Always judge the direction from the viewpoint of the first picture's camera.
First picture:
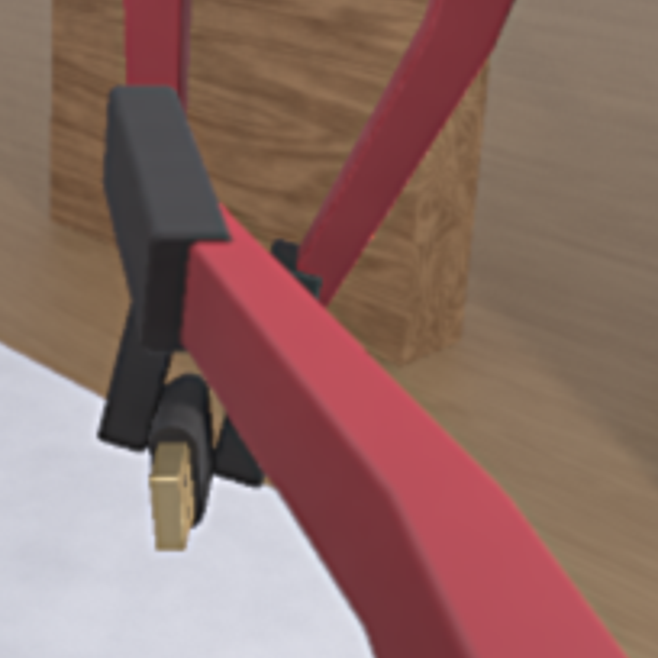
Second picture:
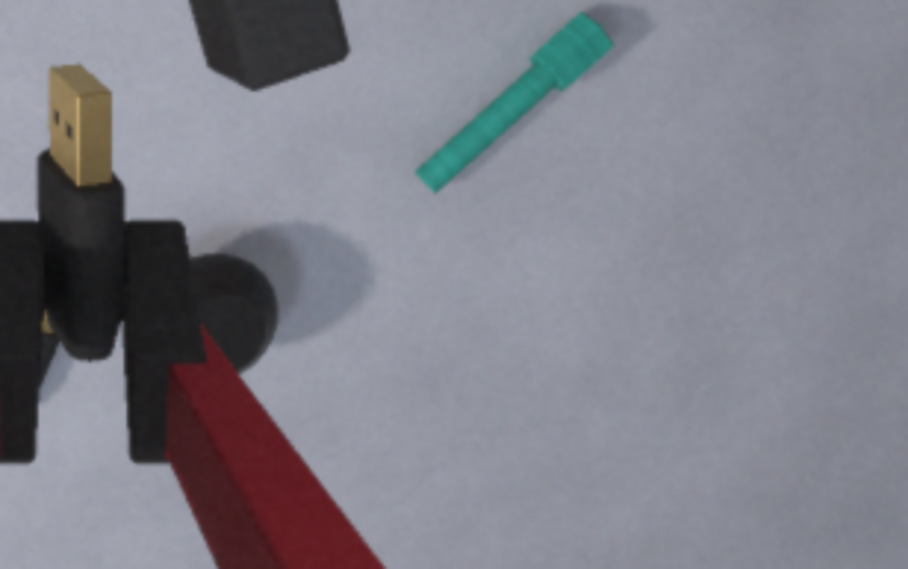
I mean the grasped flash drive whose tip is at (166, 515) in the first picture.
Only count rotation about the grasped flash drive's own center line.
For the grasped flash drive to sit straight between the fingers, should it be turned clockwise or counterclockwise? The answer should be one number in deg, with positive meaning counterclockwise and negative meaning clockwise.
-19
